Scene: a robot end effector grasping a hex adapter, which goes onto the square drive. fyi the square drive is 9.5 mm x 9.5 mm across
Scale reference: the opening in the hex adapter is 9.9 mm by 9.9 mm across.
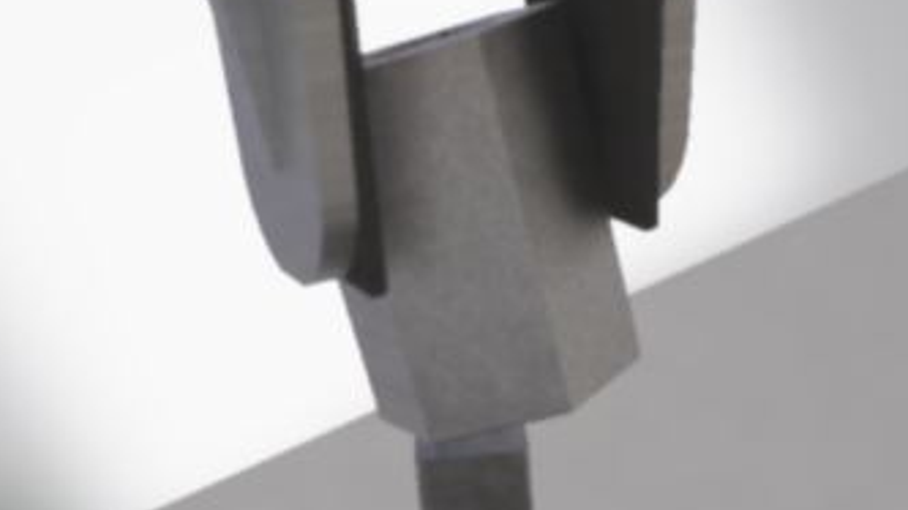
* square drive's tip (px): x=469, y=434
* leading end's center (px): x=508, y=391
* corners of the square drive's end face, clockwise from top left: x=414, y=419, x=522, y=409, x=529, y=449, x=414, y=460
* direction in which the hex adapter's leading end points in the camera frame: [0.27, 0.87, 0.42]
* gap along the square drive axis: 4.3 mm
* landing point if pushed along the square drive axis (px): x=512, y=439
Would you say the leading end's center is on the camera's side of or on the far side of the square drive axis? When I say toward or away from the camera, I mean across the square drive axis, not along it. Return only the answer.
camera's side
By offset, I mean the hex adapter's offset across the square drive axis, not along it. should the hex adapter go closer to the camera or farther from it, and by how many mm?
farther from the camera, 2.1 mm
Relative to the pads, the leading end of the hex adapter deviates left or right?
right
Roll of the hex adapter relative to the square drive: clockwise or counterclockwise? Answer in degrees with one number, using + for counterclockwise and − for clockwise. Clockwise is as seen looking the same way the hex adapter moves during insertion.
+24
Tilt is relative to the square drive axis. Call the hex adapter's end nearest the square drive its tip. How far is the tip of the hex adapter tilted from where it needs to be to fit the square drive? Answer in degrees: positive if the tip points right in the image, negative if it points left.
+11°
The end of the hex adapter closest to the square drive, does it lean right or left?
It leans right.
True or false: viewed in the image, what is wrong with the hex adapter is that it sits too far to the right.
True
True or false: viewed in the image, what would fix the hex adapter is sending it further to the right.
False
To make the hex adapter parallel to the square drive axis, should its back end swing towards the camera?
yes
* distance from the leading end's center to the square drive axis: 4.1 mm
